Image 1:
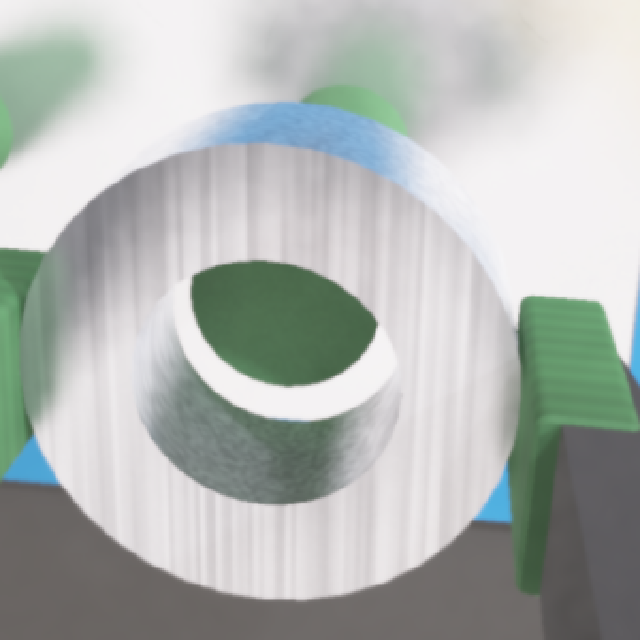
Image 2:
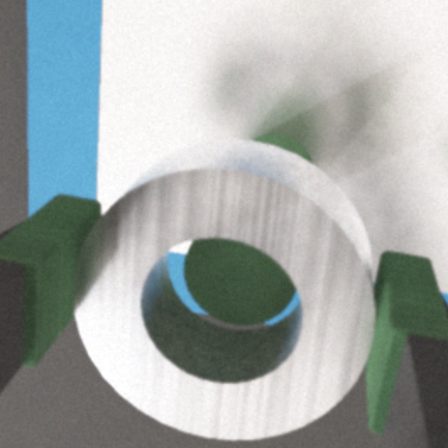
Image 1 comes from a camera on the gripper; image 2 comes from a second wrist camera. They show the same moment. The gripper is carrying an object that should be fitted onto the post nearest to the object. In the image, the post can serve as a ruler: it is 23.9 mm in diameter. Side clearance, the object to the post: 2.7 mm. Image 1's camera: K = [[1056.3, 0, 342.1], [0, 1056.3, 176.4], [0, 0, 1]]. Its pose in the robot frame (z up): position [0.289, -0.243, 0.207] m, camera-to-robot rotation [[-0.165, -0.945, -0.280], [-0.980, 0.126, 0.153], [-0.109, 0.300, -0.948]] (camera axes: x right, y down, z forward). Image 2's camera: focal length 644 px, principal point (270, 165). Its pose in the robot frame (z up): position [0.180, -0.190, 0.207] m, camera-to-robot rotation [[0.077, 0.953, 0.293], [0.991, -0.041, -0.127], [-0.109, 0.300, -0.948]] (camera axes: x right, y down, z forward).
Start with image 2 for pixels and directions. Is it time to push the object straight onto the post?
Yes. It's lined up and straight, so push it straight on.
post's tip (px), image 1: (285, 300)
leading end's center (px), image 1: (289, 315)
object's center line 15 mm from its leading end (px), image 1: (269, 373)
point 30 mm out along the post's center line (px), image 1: (235, 428)
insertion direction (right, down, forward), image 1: [0.11, -0.30, 0.95]
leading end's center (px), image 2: (237, 267)
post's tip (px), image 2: (240, 274)
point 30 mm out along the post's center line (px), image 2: (211, 360)
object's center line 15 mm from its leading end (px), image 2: (224, 304)
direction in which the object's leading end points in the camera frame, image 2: [0.12, -0.30, 0.95]
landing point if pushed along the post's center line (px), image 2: (237, 266)
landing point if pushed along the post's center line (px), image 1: (290, 314)

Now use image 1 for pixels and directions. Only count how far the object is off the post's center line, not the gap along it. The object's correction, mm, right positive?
-1.2 mm
